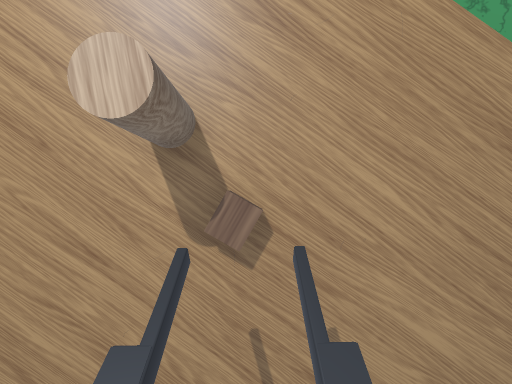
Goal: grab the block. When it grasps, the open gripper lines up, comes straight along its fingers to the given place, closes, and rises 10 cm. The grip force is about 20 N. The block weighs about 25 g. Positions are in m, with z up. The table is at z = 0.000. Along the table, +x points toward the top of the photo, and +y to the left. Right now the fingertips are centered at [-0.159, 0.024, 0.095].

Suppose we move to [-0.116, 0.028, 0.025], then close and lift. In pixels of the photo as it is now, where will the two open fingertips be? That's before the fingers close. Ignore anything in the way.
[205, 189] and [276, 188]

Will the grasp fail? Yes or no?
Yes

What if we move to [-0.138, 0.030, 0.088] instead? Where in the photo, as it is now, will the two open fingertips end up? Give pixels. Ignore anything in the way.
[182, 220] and [282, 219]

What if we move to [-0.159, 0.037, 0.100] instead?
[164, 257] and [271, 255]
